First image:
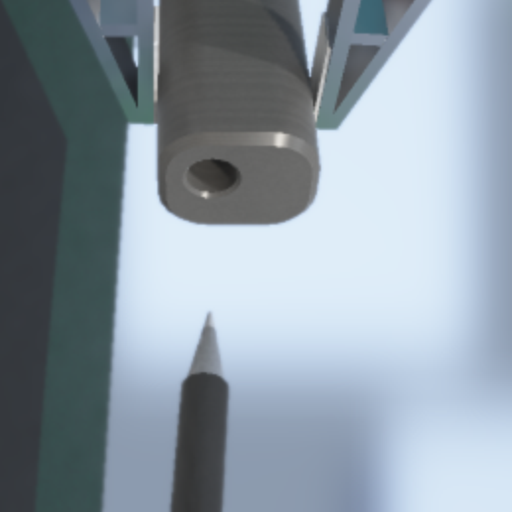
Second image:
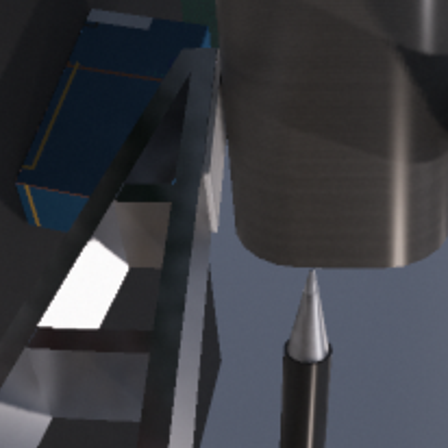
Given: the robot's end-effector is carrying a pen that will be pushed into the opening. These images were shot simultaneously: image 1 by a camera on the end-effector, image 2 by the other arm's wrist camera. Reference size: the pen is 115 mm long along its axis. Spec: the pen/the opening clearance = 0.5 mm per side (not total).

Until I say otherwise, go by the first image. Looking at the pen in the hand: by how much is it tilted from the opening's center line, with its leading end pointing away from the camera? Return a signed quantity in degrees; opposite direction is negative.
8.0
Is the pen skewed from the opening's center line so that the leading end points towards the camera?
no
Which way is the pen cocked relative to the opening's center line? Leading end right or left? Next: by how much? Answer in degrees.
3.5° right
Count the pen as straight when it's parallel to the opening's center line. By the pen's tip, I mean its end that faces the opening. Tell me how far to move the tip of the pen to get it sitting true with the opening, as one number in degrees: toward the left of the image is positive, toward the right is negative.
3.5°
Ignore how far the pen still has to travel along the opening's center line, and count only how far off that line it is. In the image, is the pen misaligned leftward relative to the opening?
Yes
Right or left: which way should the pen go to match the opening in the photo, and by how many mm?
Right, 0.8 mm
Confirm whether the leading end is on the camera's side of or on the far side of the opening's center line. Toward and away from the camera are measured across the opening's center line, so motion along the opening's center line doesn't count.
far side
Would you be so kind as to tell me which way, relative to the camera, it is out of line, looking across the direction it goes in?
Away from the camera
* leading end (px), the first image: (210, 312)
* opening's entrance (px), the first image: (211, 178)
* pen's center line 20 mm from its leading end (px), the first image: (203, 409)
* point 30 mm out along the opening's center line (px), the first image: (215, 327)
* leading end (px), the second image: (312, 269)
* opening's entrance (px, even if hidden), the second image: (307, 223)
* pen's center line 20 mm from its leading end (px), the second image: (306, 368)
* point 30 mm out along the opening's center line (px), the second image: (314, 371)
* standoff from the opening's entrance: 0.0196 m
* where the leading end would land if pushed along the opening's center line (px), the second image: (308, 169)
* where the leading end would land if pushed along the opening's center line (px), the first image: (208, 221)
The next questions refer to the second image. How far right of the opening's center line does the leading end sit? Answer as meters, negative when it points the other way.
0.0004
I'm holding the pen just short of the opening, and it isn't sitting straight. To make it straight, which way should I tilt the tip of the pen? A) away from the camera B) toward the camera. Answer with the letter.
B
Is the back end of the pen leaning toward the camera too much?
Yes
